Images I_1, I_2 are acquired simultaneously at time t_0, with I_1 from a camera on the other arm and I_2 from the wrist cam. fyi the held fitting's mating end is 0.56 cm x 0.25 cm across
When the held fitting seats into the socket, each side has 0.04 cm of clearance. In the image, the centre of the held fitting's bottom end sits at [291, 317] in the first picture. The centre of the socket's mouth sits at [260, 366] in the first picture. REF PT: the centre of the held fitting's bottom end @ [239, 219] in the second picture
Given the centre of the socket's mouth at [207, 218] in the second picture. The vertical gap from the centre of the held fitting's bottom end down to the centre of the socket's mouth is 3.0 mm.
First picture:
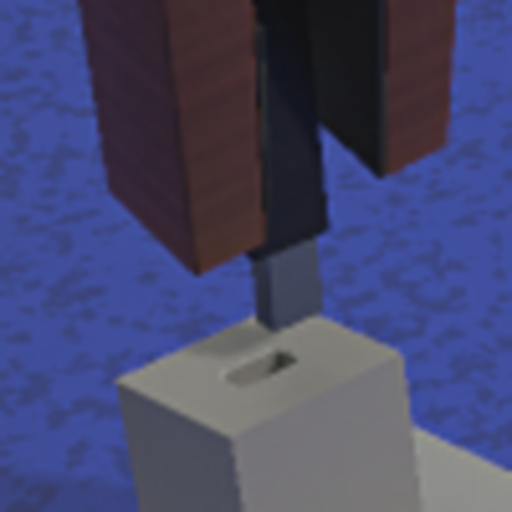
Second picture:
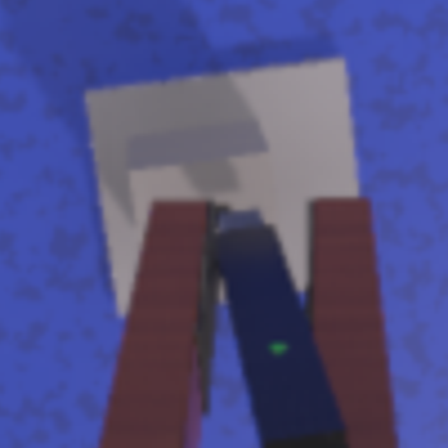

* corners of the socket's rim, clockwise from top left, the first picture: [217, 374], [276, 346], [301, 358], [242, 386]
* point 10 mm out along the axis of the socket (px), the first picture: [243, 263]
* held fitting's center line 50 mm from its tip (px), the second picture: [285, 380]
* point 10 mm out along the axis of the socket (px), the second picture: [211, 241]
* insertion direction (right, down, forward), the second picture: [-0.14, -0.23, 0.96]
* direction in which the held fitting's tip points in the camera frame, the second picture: [-0.16, -0.26, 0.95]
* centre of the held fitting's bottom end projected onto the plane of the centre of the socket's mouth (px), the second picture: [237, 213]
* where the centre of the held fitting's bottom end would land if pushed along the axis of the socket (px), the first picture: [295, 348]
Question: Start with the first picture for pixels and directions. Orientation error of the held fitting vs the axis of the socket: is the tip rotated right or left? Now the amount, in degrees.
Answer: left, 2 deg
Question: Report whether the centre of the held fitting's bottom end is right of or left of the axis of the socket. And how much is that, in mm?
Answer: right, 3.2 mm
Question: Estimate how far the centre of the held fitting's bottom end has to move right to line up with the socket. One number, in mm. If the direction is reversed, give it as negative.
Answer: -3.2
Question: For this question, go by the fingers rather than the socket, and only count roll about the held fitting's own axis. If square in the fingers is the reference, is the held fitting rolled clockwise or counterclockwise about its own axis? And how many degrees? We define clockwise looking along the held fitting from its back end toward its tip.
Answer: counterclockwise, 5 deg
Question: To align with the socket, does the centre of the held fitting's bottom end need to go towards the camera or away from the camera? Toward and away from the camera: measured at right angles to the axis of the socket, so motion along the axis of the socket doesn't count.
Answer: towards
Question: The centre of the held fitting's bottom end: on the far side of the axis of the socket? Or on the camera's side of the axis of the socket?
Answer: far side
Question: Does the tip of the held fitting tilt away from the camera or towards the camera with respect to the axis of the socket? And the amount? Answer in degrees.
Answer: away, 1 deg
